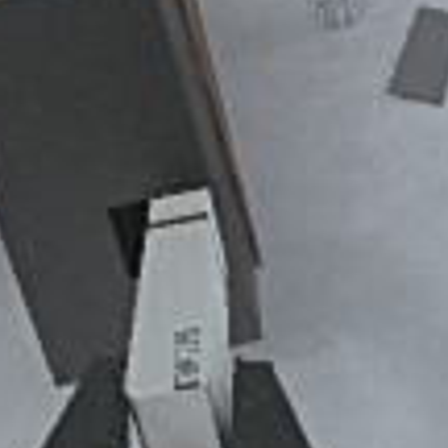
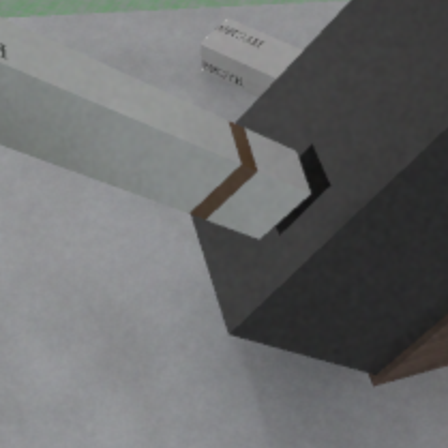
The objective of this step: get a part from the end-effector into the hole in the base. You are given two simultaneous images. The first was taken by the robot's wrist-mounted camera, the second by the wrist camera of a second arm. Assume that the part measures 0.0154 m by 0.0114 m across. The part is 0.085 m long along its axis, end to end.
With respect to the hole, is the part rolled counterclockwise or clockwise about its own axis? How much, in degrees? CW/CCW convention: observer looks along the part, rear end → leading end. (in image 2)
Clockwise, 4°
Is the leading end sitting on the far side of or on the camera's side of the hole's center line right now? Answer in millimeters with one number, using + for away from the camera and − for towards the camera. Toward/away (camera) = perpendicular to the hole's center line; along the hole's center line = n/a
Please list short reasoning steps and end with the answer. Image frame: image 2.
Image 2: leading end at [281, 196], hole at [295, 189]
Image 1: leading end at [188, 227], hole at [146, 237]
Let g be the gap along the axis, d the offset away from image 2's camera, and s the offset downward in image 2
s ≈ 2.5 mm
In image 2 it looks 2.2 mm out along the axis: 0.76 g + 0.64 d = 2.2
In image 1 it looks 7.9 mm across the axis (right is positive): -0.54 d + 0.84 s = 7.9
Solving: g = 11.9 mm, d = -10.7 mm
So: -10.7
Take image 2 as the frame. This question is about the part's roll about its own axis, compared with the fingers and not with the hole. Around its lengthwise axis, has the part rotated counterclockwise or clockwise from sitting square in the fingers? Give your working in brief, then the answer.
Across its leading end, its midline runs from [259, 216] to [303, 176]
Square in the fingers, that would run from [258, 209] to [304, 183]
So it's rolled about 14° counterclockwise
So: Counterclockwise
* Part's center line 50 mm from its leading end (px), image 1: [184, 329]
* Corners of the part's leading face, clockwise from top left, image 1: [157, 201], [204, 192], [218, 253], [173, 262]
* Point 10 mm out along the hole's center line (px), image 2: [262, 175]
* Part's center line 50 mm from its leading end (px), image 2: [71, 110]
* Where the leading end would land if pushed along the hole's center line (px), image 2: [322, 213]
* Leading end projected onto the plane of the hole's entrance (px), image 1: [189, 209]
